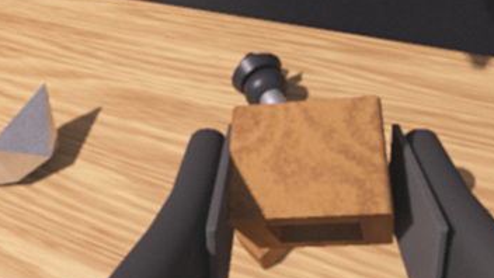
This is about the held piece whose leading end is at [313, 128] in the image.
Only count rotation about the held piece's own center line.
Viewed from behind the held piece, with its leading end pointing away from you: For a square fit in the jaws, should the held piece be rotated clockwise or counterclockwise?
Clockwise
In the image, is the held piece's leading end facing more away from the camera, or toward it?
Away
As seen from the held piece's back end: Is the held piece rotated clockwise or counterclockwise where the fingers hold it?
Counterclockwise
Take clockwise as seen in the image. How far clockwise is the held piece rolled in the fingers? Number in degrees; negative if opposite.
-11
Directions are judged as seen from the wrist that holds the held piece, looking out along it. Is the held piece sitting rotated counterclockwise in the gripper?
Yes
